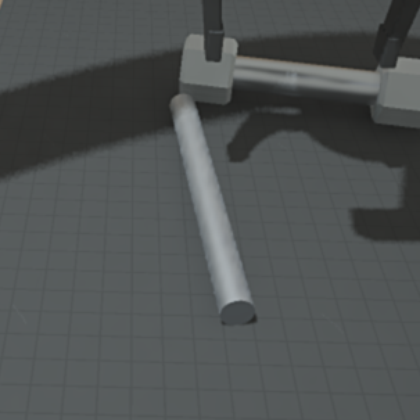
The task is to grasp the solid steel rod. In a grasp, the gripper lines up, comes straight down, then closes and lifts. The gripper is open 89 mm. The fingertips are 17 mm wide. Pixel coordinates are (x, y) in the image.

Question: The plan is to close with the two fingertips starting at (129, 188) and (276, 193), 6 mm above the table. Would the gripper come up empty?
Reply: No.
